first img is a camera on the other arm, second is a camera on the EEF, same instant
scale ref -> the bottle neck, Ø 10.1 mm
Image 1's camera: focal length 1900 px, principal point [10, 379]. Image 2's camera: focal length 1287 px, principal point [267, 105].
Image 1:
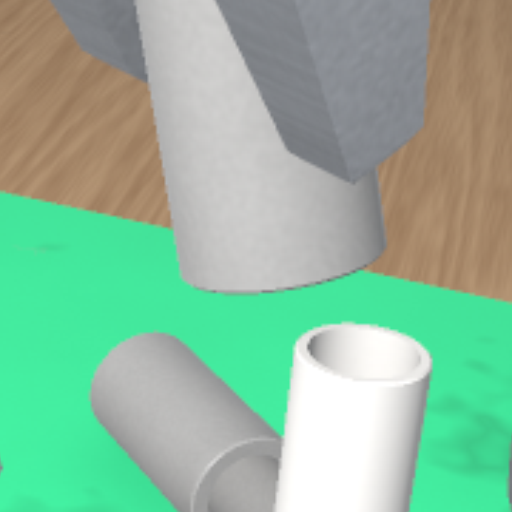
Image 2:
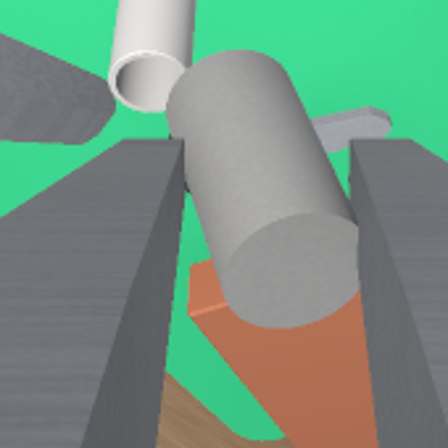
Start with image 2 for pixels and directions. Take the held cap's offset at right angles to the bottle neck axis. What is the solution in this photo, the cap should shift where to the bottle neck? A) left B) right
A
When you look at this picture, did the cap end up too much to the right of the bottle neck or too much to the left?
right
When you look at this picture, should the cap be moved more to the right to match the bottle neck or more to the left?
left
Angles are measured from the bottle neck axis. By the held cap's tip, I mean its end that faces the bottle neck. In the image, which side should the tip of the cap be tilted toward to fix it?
Right
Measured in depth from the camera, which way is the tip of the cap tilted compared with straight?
Away from the camera
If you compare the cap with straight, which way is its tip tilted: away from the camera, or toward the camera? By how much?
Away from the camera, 8 degrees
